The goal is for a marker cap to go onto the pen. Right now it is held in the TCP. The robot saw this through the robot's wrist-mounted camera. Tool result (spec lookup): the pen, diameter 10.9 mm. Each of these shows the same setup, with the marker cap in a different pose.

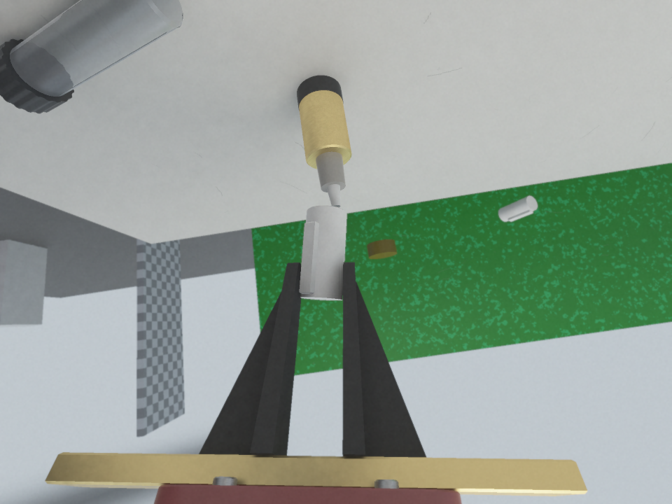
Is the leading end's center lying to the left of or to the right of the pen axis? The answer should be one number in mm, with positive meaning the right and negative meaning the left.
-4

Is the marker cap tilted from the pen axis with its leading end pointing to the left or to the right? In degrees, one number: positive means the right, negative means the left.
11
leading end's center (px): [326, 212]

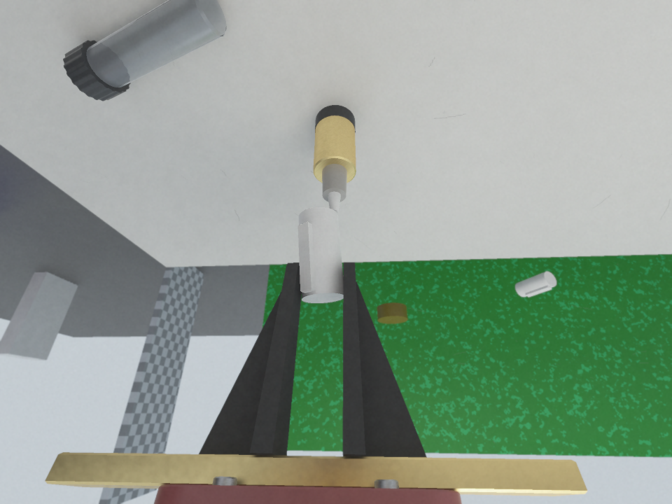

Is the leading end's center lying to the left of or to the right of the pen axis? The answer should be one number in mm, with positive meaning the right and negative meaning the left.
-6

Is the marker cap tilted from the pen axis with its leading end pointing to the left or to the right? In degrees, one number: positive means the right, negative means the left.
-5
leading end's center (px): [318, 216]

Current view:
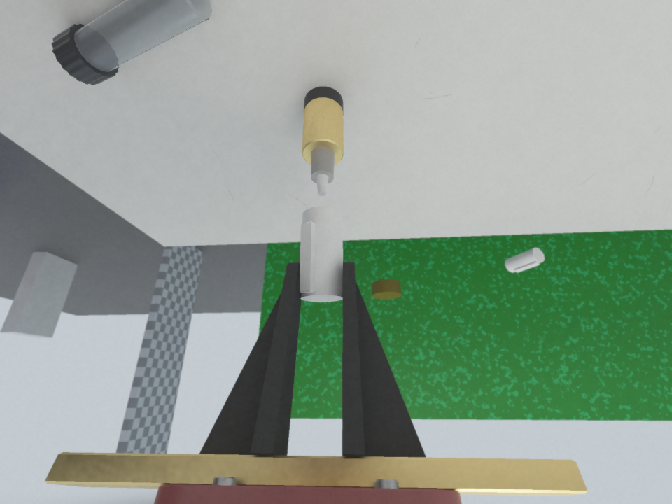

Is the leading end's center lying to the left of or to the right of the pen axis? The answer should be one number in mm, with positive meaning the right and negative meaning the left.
0

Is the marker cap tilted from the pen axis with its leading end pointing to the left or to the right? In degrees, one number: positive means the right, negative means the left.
-1
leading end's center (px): [322, 214]

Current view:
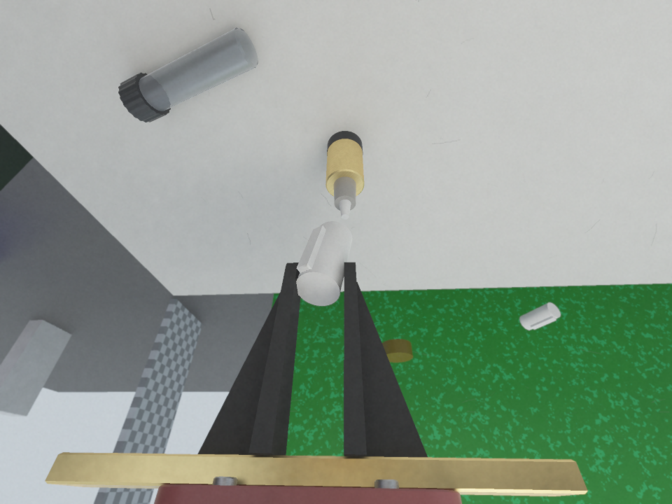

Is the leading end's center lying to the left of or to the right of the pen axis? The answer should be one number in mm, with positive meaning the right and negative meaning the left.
-5

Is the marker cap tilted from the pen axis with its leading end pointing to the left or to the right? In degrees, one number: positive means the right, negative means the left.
9
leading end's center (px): [334, 236]

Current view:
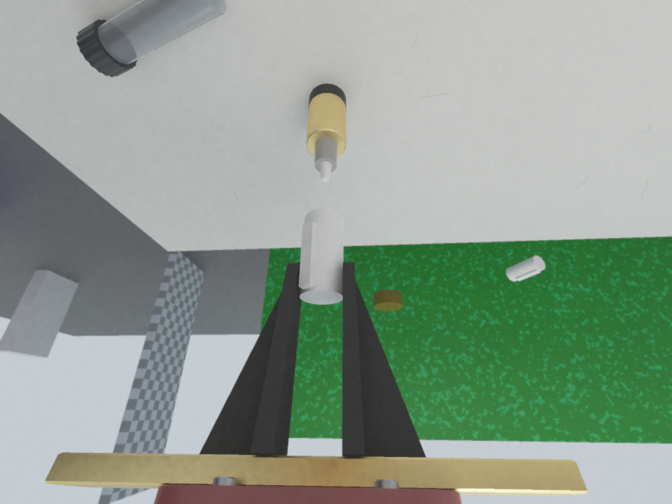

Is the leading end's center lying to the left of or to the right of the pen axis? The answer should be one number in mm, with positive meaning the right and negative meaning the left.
0

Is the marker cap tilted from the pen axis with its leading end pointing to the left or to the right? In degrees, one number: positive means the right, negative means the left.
0
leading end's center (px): [324, 219]

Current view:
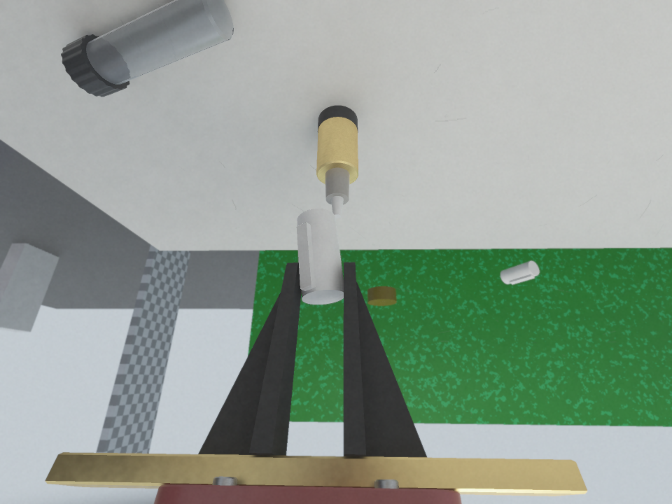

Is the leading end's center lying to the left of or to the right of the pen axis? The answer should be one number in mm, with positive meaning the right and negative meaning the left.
-9

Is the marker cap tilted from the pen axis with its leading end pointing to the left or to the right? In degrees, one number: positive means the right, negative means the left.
-7
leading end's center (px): [316, 219]

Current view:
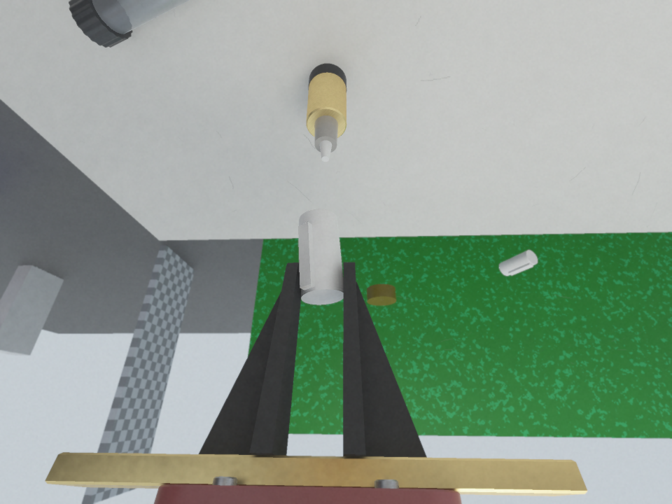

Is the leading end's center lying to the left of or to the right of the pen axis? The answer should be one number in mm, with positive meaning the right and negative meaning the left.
-2

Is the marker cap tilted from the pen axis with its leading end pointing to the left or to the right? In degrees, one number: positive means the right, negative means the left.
-5
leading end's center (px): [318, 219]

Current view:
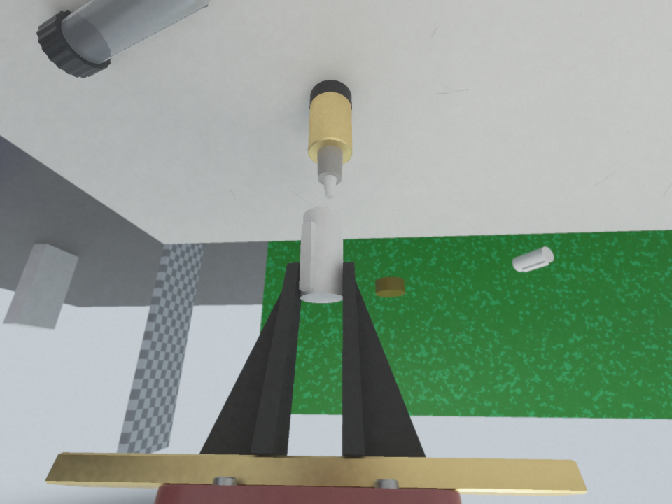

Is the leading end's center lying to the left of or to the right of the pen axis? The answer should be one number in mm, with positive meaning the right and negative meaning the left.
-3

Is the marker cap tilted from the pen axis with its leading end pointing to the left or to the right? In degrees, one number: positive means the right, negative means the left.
-1
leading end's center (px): [322, 216]
